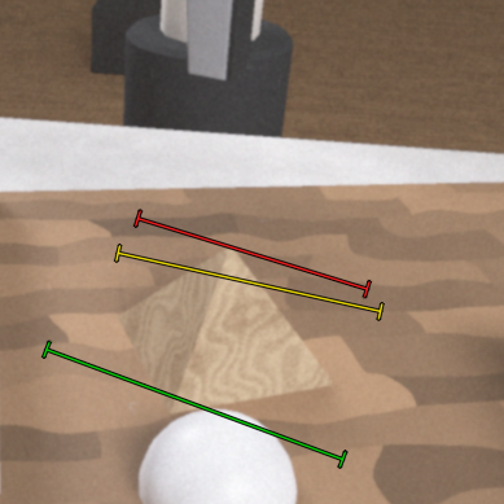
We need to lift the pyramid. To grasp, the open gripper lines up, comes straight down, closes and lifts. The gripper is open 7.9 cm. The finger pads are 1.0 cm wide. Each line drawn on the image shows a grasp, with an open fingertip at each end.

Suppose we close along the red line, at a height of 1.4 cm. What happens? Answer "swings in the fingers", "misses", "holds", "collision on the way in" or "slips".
misses
